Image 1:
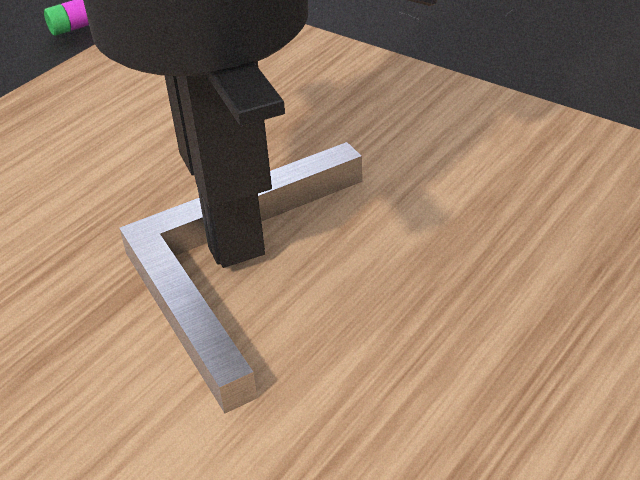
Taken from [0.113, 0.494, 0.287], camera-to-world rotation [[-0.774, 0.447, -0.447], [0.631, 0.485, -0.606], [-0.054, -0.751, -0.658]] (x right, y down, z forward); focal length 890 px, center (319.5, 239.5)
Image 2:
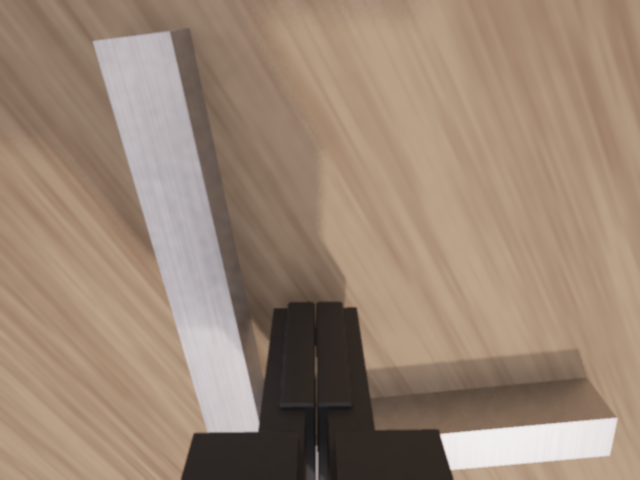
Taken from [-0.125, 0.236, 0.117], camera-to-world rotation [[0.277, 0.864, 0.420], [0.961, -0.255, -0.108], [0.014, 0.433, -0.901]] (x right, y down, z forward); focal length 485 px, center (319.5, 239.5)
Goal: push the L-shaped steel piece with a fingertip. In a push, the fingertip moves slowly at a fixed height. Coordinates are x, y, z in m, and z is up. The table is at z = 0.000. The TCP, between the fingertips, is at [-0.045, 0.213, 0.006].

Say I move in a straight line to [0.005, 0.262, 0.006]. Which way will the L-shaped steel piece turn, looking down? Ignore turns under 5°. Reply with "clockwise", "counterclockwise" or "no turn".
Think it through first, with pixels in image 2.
The push goes from [315, 337] to [509, 425].
In image 2, it goes mostly right.
The center of mass is at [317, 360]. Projected to the push's height, it's at [317, 355].
The push's line passes above the center of mass.
Pushing right, above the center of mass, turns it clockwise.
Answer: clockwise
